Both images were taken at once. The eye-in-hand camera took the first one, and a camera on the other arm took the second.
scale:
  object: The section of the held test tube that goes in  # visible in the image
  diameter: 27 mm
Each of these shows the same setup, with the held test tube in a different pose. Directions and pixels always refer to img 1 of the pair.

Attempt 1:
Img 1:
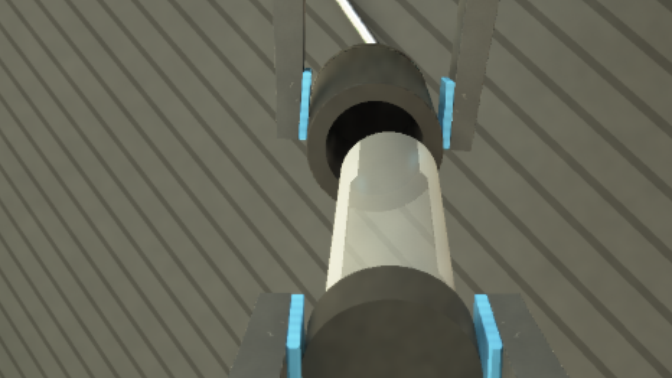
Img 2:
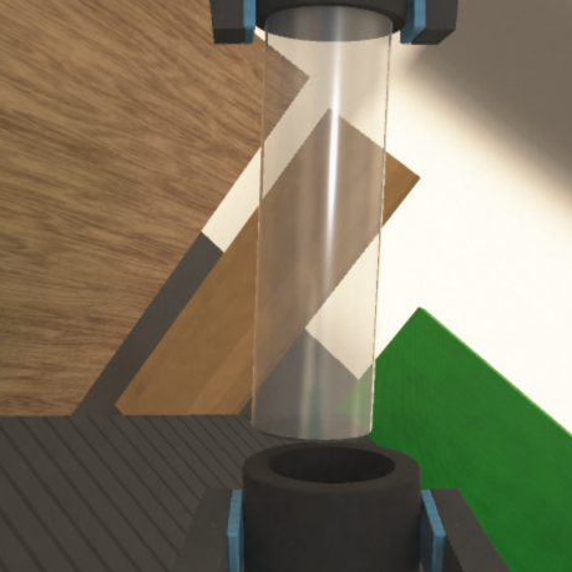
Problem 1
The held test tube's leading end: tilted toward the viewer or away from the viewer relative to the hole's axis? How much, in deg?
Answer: 1 degree toward
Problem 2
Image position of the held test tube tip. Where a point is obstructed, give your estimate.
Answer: (389, 176)

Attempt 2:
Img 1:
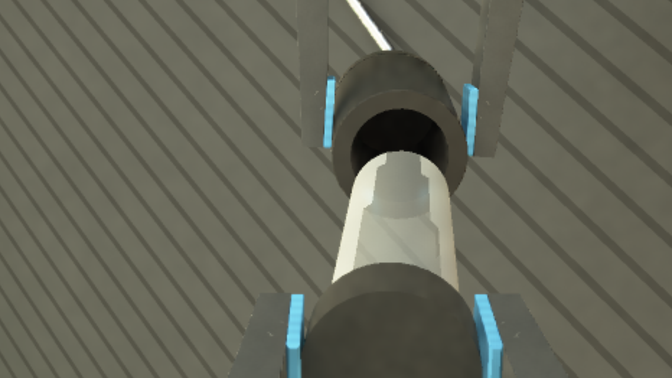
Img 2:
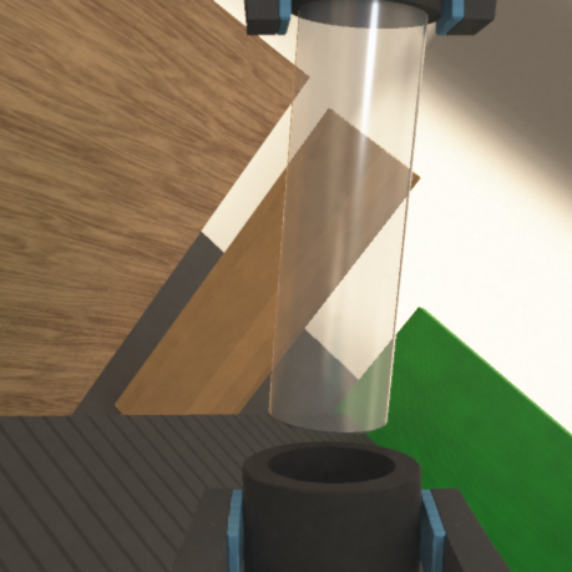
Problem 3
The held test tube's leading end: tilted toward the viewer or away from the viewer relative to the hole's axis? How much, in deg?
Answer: 4 degrees away
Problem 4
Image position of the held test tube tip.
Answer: (400, 196)

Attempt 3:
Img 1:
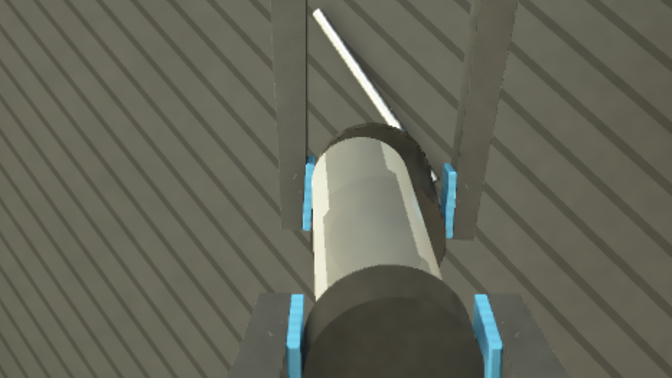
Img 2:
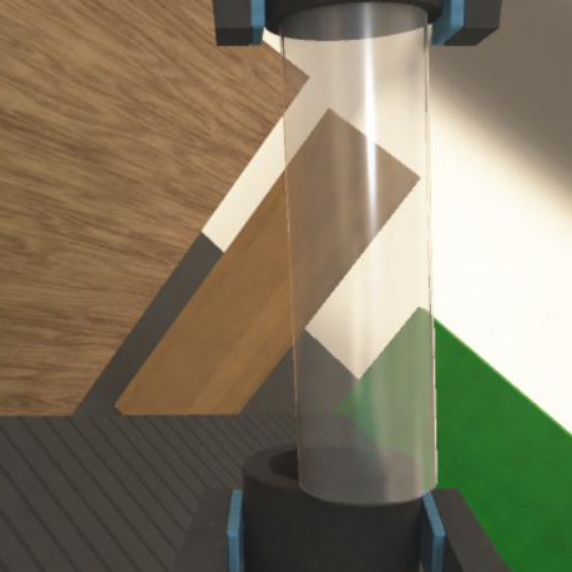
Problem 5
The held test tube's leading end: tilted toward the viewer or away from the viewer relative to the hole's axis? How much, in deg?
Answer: 0 degrees
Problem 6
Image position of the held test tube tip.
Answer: (360, 182)

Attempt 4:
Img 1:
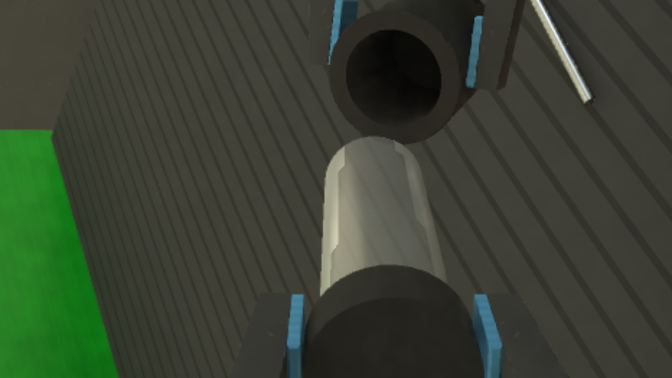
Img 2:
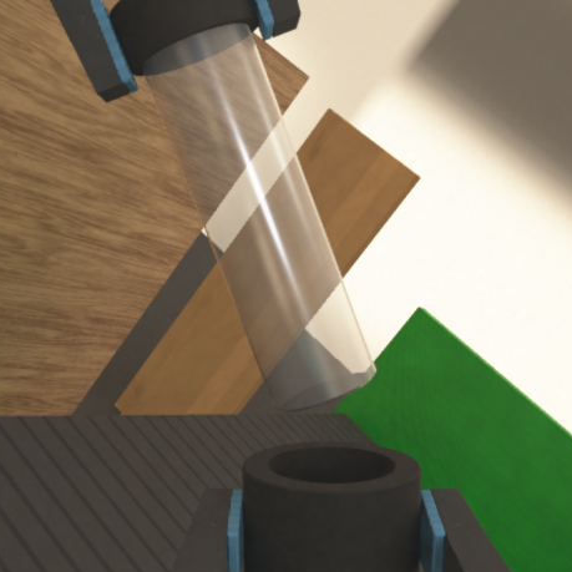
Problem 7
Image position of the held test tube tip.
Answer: (373, 181)

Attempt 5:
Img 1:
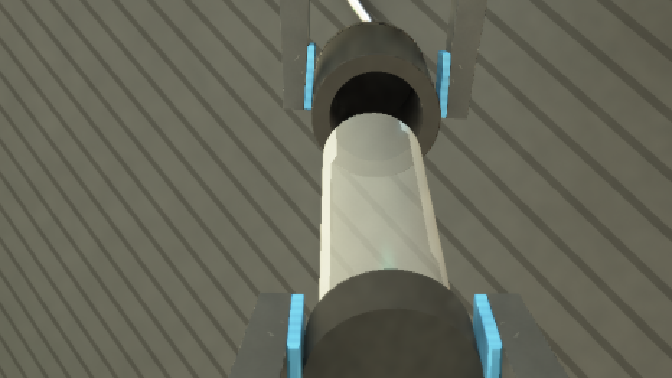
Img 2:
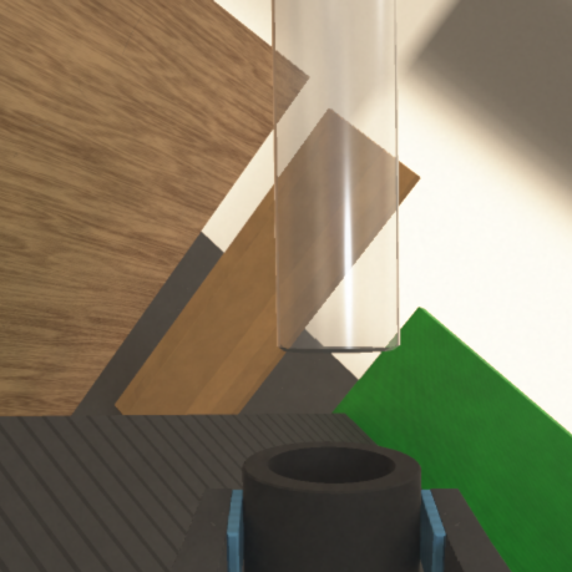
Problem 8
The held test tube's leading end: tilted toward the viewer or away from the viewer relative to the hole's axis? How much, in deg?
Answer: 5 degrees toward
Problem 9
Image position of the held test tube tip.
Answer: (371, 157)

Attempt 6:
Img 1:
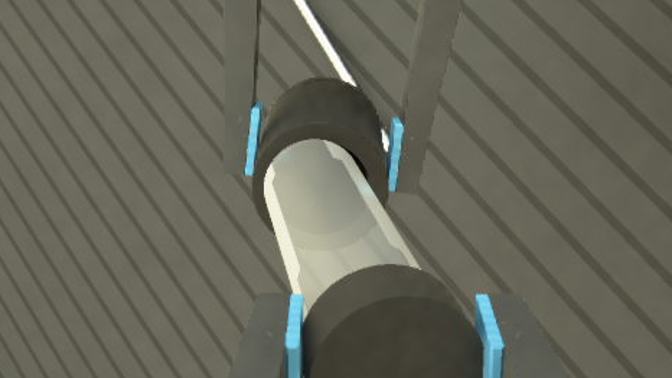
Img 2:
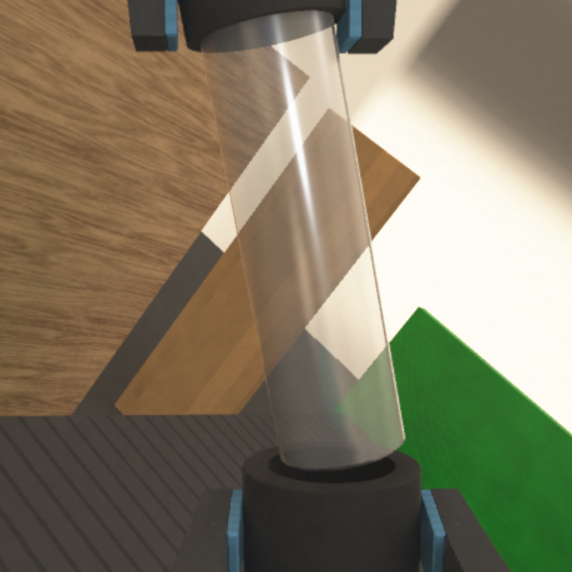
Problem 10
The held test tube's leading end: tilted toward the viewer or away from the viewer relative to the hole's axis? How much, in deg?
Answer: 1 degree away
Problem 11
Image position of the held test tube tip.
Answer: (311, 184)
